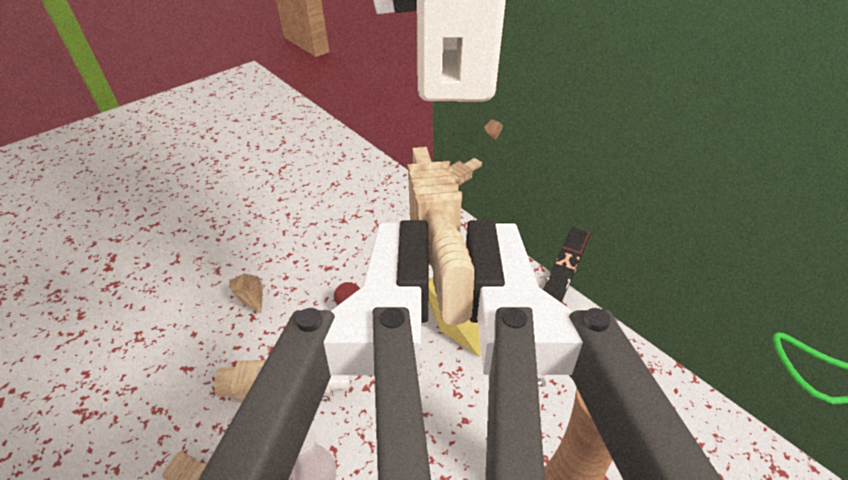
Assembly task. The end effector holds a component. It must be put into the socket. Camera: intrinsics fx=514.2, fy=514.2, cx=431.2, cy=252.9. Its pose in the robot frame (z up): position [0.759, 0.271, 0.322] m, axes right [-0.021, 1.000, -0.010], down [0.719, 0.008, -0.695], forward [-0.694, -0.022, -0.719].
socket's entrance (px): (451, 60)
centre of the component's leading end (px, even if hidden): (419, 163)
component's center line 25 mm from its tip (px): (432, 209)
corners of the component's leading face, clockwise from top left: (412, 148), (425, 147), (426, 178), (414, 179)
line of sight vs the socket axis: 26°
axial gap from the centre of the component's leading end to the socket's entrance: 3 mm
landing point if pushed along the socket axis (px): (419, 156)
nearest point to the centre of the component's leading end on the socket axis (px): (452, 67)
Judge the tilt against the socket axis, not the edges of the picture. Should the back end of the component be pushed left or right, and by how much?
Left, 8°
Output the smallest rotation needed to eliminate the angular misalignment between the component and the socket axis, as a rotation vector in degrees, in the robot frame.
[0, 9, -8]
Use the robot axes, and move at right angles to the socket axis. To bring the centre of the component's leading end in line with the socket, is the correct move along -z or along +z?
+z
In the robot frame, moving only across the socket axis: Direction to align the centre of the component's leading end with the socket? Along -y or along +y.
+y
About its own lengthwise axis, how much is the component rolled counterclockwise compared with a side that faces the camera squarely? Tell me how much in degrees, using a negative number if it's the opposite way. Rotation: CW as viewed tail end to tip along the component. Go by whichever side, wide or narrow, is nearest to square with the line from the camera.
-13
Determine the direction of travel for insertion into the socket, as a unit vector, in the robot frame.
[-1.00, -0.03, 0.01]
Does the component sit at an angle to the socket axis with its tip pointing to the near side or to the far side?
far side
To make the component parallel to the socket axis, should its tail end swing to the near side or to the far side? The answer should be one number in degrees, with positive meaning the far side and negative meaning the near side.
9
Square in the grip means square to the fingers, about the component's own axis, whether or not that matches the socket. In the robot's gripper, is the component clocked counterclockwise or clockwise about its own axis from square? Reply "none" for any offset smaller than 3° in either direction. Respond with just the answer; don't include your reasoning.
none
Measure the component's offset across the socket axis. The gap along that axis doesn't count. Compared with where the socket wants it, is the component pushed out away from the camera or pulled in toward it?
Pushed out
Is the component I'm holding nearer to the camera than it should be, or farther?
It's farther than it should be.
